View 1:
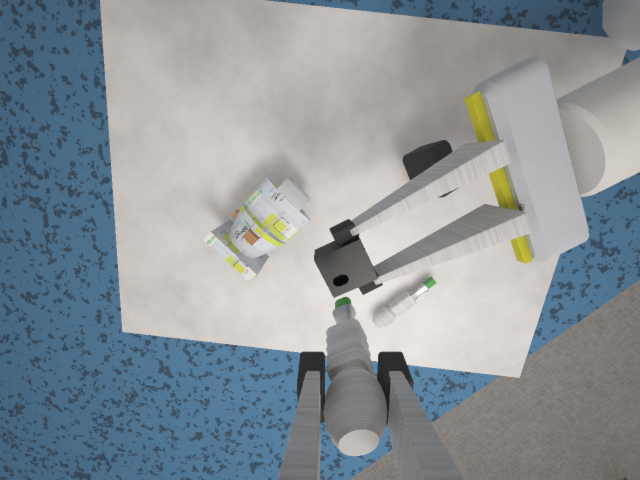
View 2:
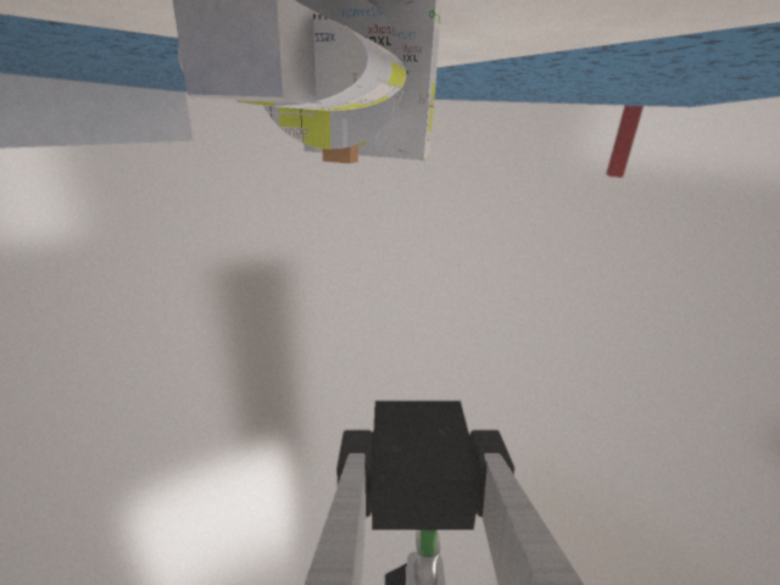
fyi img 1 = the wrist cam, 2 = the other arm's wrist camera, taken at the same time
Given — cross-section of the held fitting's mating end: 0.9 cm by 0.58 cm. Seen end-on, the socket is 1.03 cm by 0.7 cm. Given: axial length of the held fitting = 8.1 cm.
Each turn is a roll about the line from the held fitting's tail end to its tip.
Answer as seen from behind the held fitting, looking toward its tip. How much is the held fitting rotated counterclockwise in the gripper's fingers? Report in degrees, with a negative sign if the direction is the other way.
+26
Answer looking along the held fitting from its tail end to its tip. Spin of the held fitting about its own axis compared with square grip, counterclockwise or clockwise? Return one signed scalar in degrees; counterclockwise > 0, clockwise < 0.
+26
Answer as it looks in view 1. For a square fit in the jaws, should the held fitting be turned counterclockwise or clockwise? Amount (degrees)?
26° clockwise
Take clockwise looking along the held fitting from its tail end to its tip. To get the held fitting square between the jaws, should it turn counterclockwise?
No
